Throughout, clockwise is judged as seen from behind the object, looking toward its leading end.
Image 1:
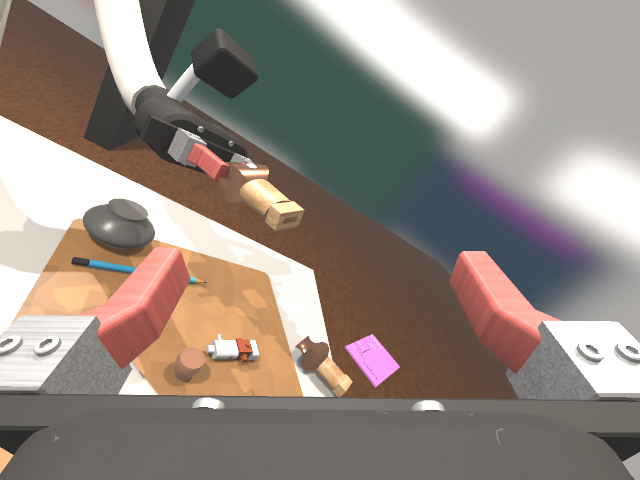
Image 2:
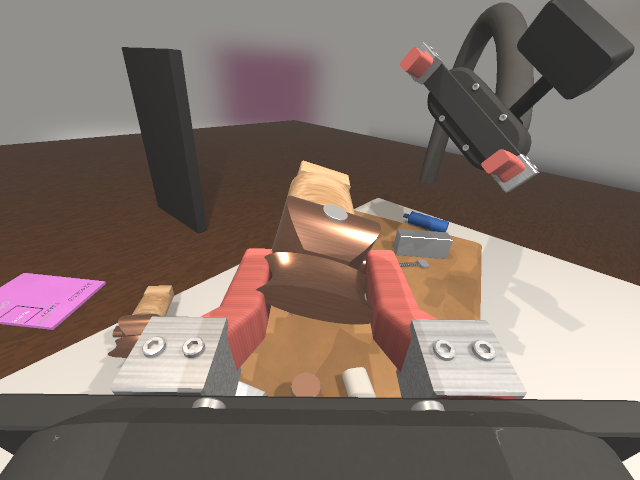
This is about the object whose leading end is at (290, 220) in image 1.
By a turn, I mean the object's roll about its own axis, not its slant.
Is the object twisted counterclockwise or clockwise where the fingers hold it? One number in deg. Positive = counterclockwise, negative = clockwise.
-18
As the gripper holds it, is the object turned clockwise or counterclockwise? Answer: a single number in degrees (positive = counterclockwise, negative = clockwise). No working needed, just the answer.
-18
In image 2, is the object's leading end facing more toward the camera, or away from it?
away
